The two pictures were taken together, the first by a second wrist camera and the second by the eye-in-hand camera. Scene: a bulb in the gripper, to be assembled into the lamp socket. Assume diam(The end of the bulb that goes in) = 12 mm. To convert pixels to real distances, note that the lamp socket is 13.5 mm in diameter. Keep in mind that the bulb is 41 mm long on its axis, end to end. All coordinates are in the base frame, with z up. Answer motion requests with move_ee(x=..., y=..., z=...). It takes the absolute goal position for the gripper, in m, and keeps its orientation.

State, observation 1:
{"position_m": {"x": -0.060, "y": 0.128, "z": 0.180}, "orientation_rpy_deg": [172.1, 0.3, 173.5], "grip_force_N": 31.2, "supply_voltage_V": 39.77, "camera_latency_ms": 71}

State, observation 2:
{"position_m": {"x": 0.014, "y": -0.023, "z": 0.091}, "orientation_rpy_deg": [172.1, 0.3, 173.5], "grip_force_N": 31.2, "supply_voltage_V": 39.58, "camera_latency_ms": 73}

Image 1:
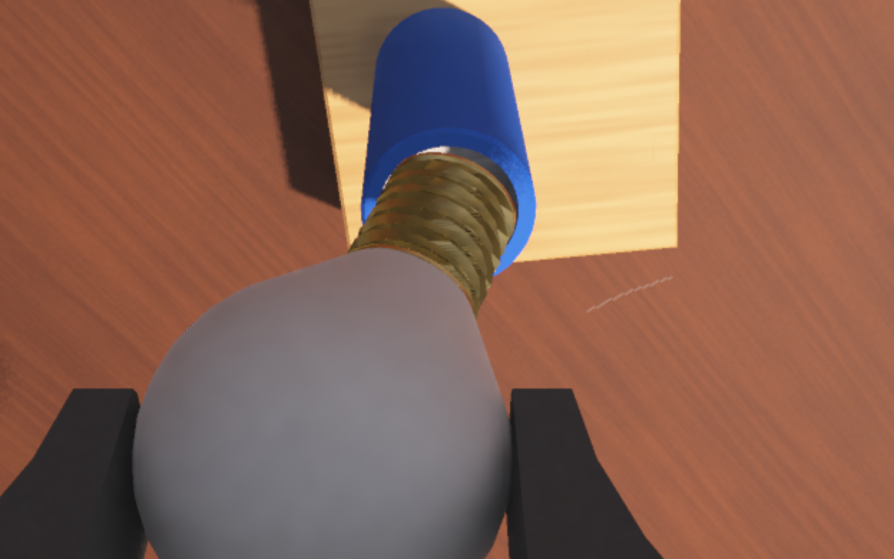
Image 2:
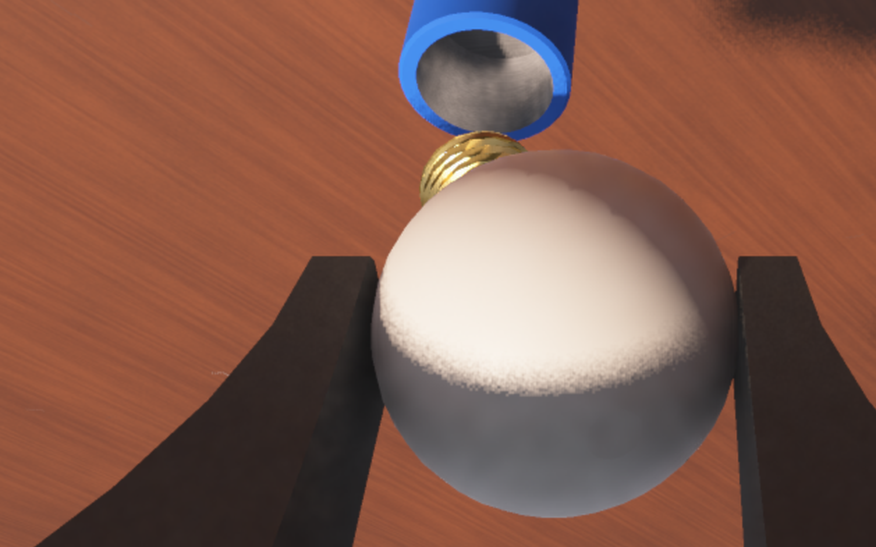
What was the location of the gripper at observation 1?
{"x": -0.060, "y": 0.128, "z": 0.180}

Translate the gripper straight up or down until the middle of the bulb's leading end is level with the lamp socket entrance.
move_ee(x=0.014, y=-0.023, z=0.082)
